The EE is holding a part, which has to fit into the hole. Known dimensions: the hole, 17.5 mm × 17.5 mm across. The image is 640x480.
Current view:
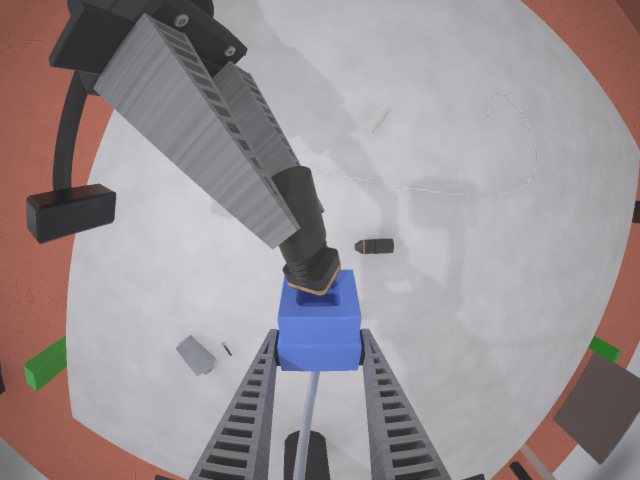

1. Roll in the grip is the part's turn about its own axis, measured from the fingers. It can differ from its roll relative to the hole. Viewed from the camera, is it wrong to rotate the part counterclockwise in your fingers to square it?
No
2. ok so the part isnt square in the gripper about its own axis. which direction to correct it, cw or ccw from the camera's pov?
ccw
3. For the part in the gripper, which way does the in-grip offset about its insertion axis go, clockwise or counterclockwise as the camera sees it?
clockwise
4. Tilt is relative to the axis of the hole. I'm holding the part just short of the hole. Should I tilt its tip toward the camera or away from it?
Toward the camera.
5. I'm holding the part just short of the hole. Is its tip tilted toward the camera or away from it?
Away from the camera.
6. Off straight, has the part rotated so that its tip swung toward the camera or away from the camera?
Away from the camera
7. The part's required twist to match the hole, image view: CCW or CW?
CCW
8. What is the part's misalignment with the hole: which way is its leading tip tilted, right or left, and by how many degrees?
Right, 11.1 degrees
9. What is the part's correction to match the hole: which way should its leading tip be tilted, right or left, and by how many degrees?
Left, 11.1 degrees
